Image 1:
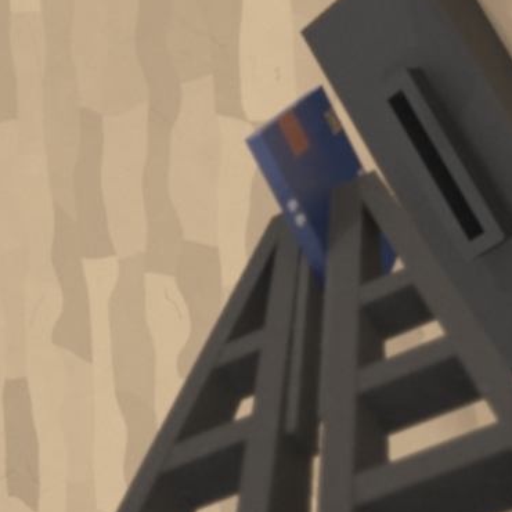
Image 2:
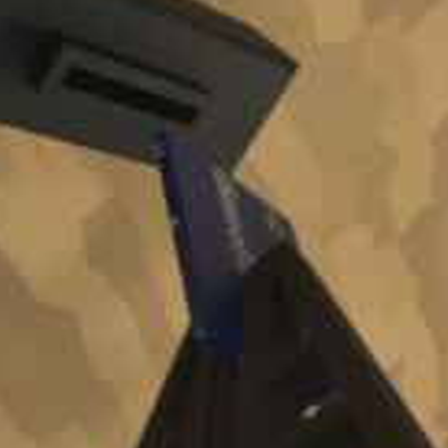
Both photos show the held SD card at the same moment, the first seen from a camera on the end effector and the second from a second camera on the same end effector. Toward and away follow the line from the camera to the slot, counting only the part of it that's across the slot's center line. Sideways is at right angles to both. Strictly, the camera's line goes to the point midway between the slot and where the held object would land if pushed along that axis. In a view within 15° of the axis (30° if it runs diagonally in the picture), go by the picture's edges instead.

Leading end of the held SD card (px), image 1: x=356, y=169
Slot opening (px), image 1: x=435, y=165
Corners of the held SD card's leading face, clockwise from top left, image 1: x=308, y=90, x=322, y=84, x=403, y=244, x=389, y=250
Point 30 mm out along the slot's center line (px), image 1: x=324, y=190
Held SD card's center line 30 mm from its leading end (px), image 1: x=310, y=232
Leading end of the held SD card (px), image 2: x=224, y=180
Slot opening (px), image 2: x=134, y=97
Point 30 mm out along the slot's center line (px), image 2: x=257, y=219
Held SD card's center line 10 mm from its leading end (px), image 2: x=239, y=234
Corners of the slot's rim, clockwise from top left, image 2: x=70, y=64, x=202, y=109, x=191, y=127, x=58, y=84
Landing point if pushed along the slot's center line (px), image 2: x=144, y=101
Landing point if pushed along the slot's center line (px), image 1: x=428, y=153
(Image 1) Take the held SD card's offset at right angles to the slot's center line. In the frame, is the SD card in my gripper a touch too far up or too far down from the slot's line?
up
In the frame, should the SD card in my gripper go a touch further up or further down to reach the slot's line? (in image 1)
down
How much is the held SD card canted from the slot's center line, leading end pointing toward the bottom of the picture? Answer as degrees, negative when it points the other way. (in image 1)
-11
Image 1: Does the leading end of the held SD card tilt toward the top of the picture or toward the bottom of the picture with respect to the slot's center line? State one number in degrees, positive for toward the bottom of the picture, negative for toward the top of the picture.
-11
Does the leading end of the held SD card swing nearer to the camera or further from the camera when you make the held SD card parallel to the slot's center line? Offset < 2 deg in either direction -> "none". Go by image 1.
Nearer
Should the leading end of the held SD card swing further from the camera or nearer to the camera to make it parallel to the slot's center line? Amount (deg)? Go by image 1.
Nearer, 20 deg
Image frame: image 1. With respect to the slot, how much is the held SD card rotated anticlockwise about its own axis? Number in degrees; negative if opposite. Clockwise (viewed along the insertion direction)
-10
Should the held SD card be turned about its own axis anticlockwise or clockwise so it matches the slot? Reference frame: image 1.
Anticlockwise
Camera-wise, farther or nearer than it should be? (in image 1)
Farther
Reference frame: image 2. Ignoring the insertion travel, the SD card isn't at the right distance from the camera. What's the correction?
Bring it closer to the camera.
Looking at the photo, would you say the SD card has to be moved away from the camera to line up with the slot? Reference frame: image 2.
No
